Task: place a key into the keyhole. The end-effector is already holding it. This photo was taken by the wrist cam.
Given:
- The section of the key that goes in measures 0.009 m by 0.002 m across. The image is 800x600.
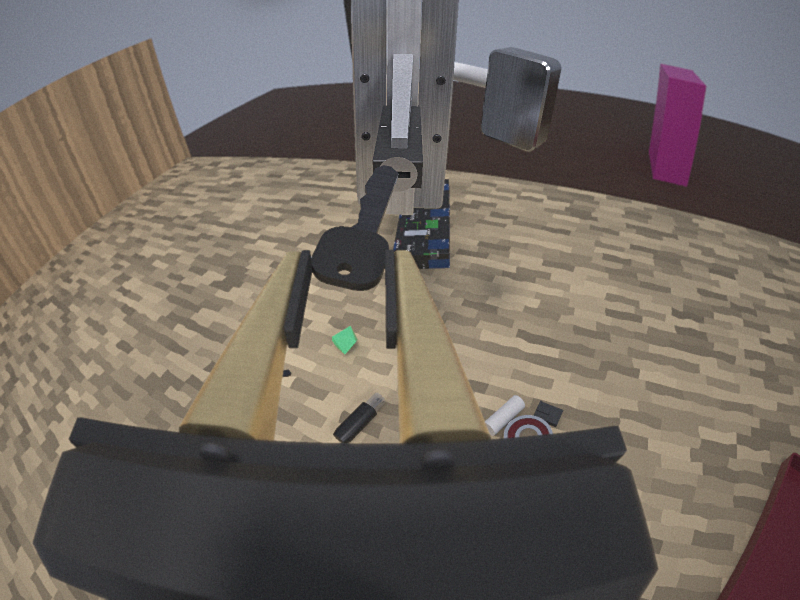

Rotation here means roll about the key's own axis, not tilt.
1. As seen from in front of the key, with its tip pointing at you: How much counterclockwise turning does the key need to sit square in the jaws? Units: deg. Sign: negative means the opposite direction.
-5
